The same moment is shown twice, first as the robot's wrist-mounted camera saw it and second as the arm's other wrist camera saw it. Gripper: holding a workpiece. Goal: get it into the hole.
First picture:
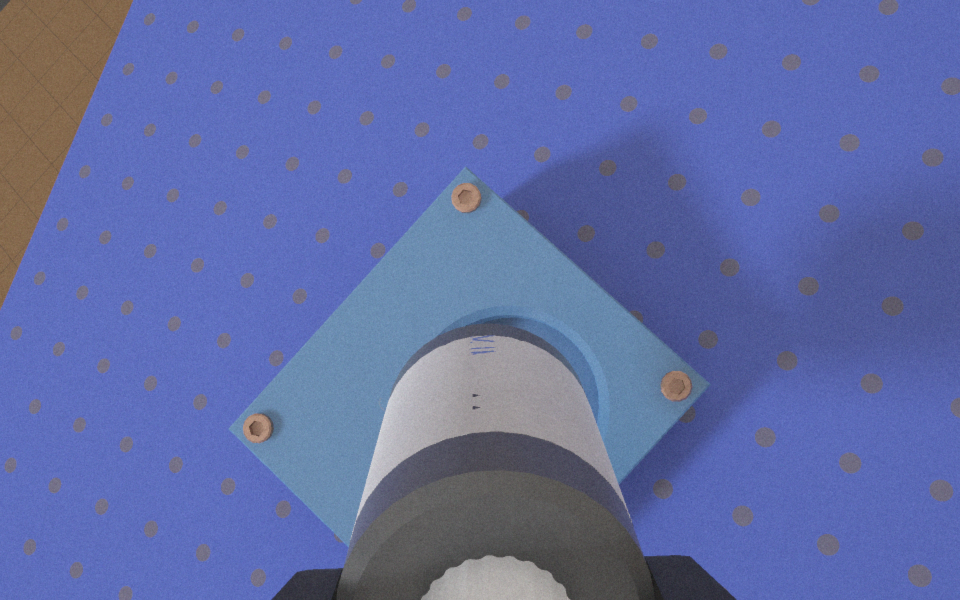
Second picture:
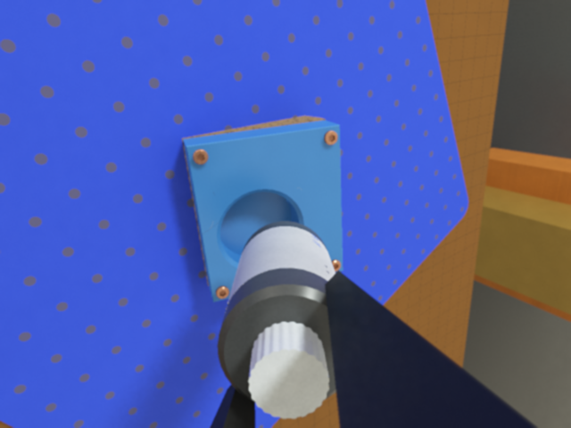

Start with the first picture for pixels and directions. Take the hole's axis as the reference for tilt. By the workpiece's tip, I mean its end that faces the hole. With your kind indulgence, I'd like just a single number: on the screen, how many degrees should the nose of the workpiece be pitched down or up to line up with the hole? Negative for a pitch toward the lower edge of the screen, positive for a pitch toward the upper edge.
-17°
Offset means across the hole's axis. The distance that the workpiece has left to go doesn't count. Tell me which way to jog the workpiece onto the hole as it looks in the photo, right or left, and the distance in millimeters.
Right, 1.2 millimeters
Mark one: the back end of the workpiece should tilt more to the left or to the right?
left
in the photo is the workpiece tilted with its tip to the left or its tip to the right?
left
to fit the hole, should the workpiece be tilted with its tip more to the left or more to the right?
right
